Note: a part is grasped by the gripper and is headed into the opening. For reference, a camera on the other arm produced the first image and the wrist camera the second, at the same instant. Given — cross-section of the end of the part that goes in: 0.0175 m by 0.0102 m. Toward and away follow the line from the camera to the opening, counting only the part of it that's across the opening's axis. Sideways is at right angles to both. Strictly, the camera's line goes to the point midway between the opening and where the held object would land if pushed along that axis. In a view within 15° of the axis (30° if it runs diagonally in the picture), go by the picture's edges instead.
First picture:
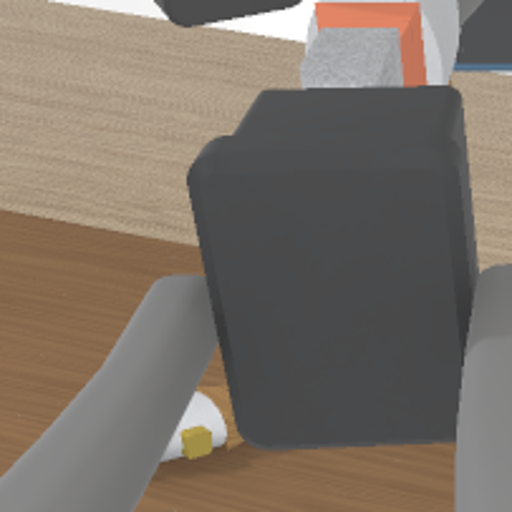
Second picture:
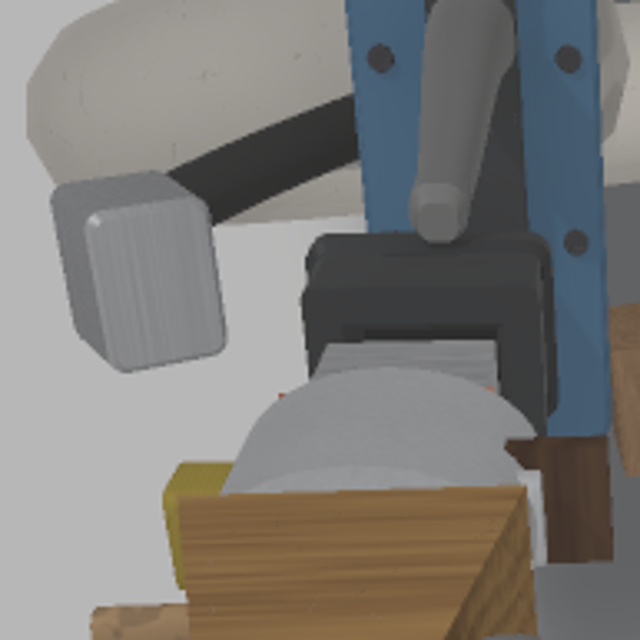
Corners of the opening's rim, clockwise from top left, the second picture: (349, 332), (496, 330), (502, 412), (357, 415)
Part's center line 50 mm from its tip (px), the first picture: (396, 22)
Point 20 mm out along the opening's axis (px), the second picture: (416, 424)
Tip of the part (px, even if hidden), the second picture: (418, 380)
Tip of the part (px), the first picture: (346, 140)
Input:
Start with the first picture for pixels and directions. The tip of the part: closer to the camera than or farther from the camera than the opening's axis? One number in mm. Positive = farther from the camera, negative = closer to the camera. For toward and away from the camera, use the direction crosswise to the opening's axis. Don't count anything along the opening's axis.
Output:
4.3
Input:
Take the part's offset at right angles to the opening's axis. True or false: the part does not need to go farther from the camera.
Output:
True
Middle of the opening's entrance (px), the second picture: (426, 373)
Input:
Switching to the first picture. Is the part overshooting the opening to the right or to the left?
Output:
left
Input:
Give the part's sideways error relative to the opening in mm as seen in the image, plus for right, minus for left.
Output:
-5.9 mm
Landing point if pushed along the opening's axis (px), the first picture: (309, 227)
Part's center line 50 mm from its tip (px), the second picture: (367, 559)
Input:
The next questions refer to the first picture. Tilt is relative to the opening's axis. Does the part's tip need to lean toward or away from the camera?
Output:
It needs to lean toward the camera.
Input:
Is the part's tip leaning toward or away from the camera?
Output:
It's leaning away from the camera.
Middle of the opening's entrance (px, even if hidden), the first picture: (374, 214)
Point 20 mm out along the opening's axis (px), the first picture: (396, 149)
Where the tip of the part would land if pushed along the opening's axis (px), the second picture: (433, 314)
